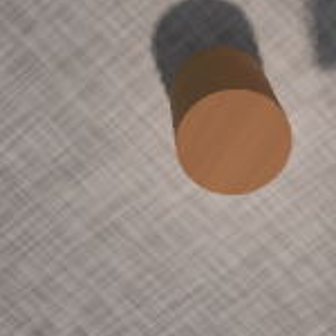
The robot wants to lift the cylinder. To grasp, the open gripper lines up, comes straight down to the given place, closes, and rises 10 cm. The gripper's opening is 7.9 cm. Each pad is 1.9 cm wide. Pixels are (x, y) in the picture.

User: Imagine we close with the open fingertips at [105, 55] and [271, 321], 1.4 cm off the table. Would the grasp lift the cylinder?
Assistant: No.
